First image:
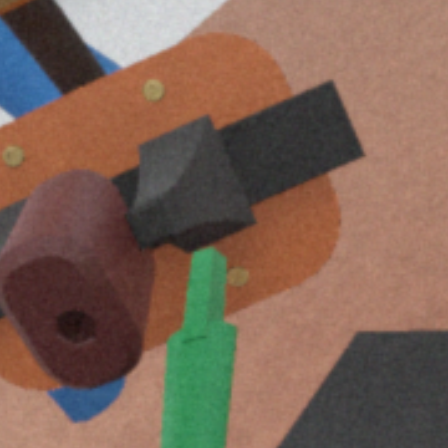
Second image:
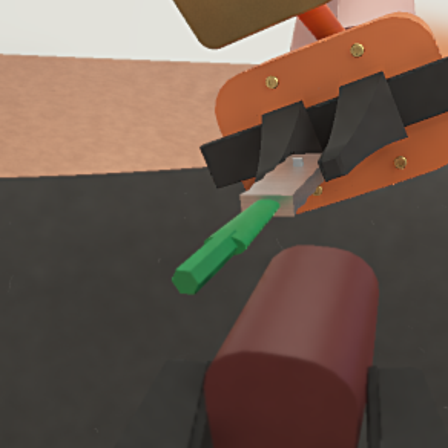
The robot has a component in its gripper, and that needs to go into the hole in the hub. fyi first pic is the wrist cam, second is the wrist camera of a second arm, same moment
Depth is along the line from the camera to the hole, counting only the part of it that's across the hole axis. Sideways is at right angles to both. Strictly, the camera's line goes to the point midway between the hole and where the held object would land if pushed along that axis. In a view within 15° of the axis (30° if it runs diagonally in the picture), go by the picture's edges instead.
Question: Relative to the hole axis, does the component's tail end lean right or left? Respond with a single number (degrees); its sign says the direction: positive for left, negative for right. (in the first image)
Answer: 1

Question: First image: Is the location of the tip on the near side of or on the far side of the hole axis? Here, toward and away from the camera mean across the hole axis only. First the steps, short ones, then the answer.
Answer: The first image: tip at [208, 262], hole at [75, 327]
The second image: tip at [185, 282], hole at [315, 319]
Let g be the gap along the axis, d the offset away from the first image's camera, and s the offset to the right in the first image
s ≈ 15.5 mm
In the first image it looks -12.4 mm out along the axis: 0.53 g + 0.84 d - 0.1 s = -12.4
In the second image it looks -1.6 mm out along the axis: 0.58 g - 0.52 d - 0.62 s = -1.6
Solving: g = 1.4 mm, d = -13.8 mm
So: Near side

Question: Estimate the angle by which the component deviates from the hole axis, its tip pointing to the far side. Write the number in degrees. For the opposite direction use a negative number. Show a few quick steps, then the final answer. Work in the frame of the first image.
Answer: If it were straight, the component would be seen about 27° from end-on
It's seen about 31° from end-on
Its tail end leans 31 - 27 = 4° to the far side, so its tip points to the near side
So: -4
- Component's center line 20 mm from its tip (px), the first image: [200, 359]
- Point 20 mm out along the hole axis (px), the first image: [50, 416]
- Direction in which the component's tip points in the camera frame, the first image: [0.02, -0.51, 0.86]
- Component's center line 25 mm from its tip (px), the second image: [242, 228]
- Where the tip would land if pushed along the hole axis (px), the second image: [181, 286]
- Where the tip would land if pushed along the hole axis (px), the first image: [208, 257]

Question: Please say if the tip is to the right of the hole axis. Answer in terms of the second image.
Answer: No

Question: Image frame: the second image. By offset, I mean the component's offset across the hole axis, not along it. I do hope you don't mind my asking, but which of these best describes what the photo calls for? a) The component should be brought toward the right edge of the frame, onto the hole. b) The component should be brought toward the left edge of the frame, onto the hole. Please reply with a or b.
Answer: a
